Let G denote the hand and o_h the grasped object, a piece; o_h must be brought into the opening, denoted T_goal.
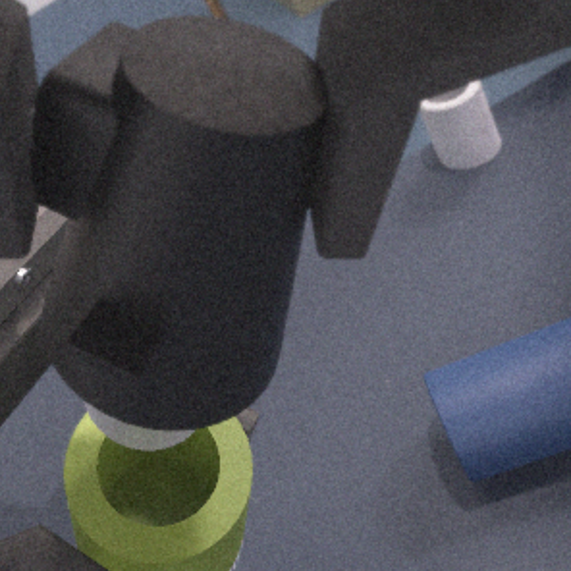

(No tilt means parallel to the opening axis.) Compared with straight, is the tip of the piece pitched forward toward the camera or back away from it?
The tip is pitched forward toward the camera.
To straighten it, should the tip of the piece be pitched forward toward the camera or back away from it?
The tip should be pitched back away from the camera.
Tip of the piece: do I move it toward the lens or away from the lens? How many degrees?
Away from the lens, 1.8°
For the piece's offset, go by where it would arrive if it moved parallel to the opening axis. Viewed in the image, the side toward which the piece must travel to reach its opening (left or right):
Right
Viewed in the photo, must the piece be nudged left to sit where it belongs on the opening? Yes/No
No
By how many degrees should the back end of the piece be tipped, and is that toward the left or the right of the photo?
9.7°, toward the left.
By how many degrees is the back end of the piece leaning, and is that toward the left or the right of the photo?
9.7°, toward the right.
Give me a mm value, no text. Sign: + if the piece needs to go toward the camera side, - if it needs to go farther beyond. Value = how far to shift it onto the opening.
5.4
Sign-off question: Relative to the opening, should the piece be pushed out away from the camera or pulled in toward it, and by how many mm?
In toward the camera, 5.4 mm
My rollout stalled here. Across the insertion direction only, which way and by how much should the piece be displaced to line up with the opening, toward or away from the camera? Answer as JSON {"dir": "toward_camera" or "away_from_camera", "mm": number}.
{"dir": "toward_camera", "mm": 5.4}
